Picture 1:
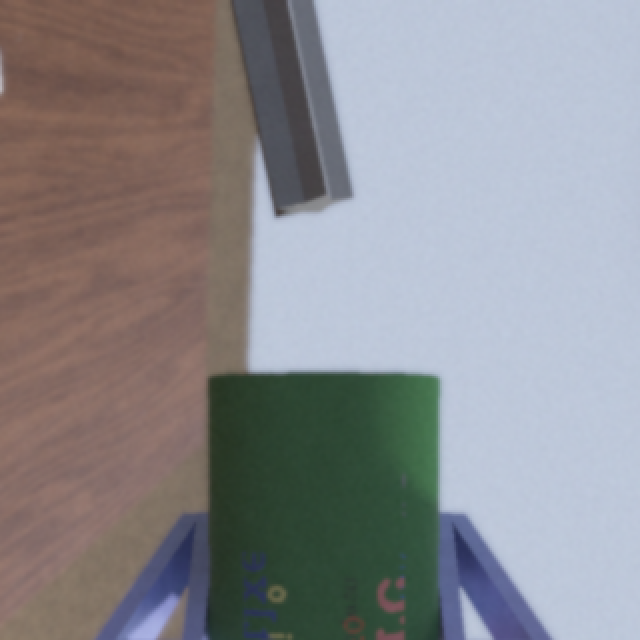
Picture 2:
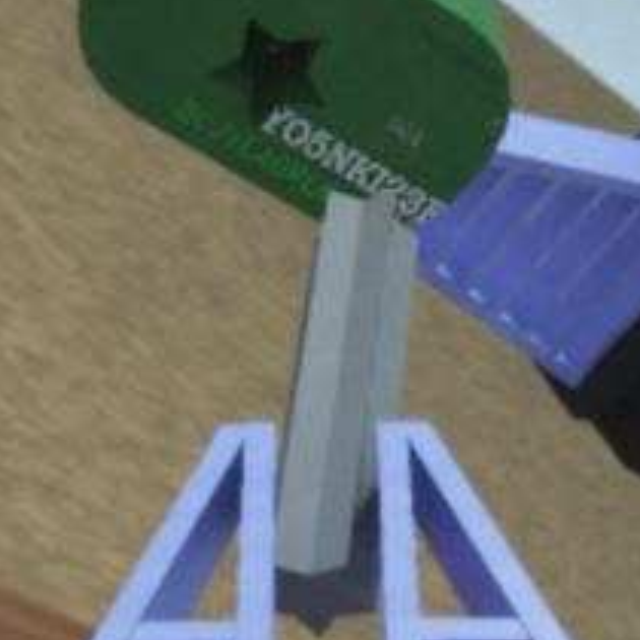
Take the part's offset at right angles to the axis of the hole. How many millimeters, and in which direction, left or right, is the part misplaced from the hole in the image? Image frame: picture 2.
6 mm, right
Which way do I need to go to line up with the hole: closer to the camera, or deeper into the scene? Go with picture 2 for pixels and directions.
Closer to the camera.
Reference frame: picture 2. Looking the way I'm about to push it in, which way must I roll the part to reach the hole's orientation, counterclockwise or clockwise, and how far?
Clockwise, 22°.
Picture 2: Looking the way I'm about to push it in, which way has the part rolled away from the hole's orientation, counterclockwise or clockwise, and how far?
Counterclockwise, 22°.
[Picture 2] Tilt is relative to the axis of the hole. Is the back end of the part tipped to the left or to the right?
left
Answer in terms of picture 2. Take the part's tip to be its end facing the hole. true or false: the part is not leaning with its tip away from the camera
true
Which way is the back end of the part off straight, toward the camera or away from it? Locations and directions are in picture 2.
Away from the camera, by 9°.
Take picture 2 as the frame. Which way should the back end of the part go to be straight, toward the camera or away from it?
Toward the camera, by 9°.
